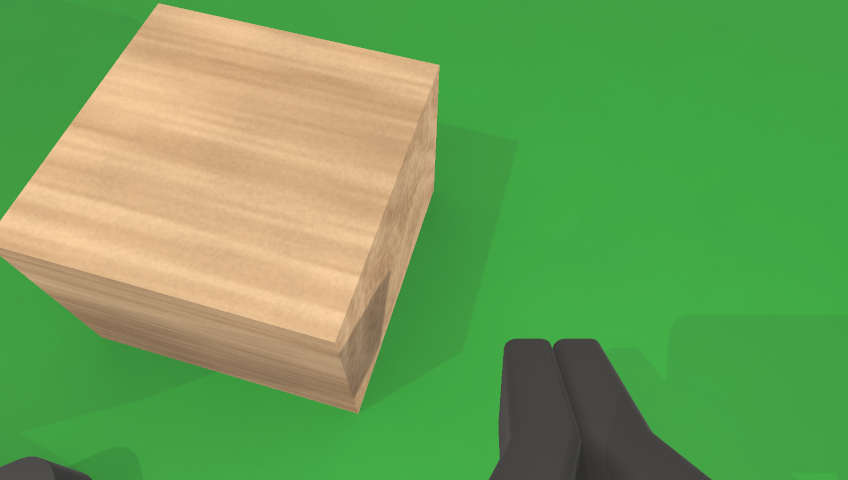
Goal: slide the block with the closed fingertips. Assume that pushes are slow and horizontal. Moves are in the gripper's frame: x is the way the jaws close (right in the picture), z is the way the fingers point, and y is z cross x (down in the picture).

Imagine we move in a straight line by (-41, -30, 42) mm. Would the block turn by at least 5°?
Yes.
